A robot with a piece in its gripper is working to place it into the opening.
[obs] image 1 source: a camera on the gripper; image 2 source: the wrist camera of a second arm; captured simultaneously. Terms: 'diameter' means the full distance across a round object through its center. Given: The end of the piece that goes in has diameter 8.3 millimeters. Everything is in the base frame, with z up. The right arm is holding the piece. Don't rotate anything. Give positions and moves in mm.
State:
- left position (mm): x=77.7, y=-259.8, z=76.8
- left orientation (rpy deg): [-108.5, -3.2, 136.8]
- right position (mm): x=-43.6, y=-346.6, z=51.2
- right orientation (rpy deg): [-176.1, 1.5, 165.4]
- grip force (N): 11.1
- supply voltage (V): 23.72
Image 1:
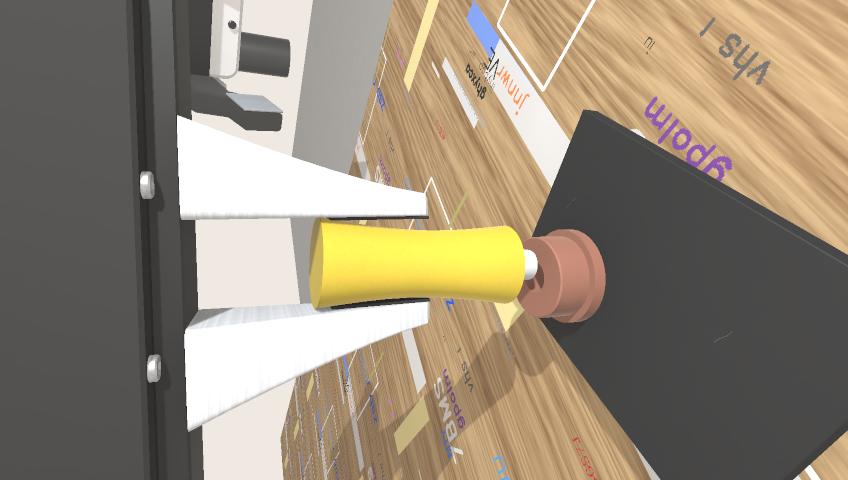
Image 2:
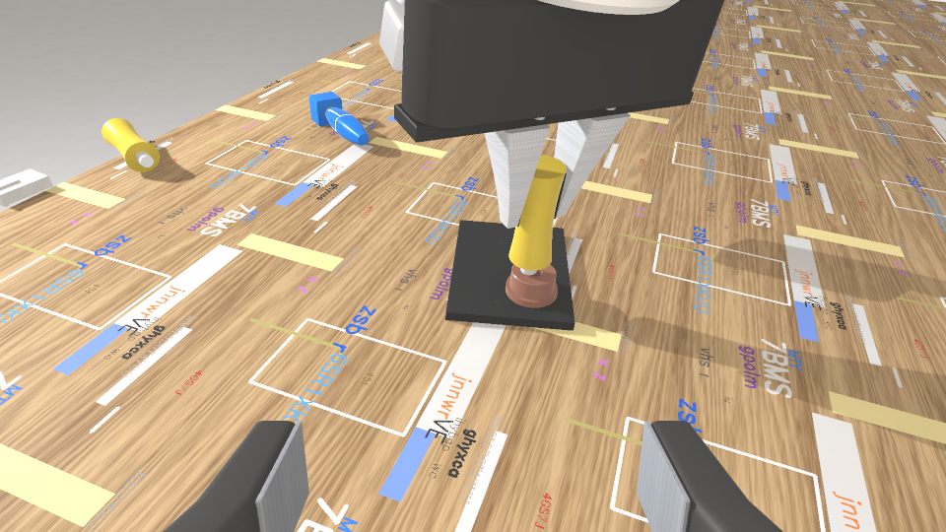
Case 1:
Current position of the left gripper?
x=77.7, y=-259.8, z=76.8
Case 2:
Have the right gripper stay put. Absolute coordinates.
x=-43.6, y=-346.6, z=51.2
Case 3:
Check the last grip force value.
11.1 N
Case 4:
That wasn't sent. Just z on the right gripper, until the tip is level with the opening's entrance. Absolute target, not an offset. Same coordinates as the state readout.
x=-43.6, y=-346.6, z=49.5
